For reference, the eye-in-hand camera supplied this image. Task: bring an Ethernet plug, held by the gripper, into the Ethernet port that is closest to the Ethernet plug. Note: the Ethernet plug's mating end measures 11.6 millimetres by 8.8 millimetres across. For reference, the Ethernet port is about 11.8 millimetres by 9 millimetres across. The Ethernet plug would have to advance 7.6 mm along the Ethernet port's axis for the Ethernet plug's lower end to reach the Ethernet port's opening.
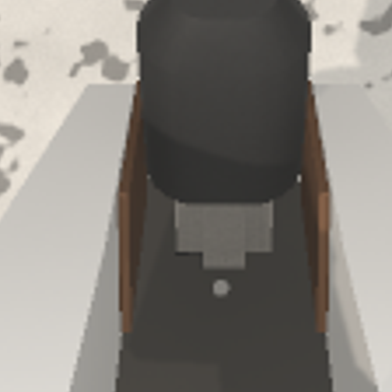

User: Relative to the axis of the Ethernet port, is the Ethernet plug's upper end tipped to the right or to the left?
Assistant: right
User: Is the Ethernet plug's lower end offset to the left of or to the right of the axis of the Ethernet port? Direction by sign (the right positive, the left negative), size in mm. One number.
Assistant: 0.5
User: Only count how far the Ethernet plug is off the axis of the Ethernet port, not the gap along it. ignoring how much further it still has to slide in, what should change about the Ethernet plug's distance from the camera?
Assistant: make it farther
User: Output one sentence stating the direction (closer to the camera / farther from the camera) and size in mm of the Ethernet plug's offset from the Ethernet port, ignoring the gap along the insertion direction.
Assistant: The Ethernet plug is 4.2 mm closer to the camera.
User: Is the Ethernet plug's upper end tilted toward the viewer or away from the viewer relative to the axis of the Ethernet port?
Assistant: away
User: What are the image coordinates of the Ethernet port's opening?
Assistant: (220, 228)
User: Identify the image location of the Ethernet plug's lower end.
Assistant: (223, 228)
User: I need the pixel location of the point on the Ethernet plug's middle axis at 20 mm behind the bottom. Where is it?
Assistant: (223, 136)
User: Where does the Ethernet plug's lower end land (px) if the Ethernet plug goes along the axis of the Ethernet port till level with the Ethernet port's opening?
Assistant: (229, 256)
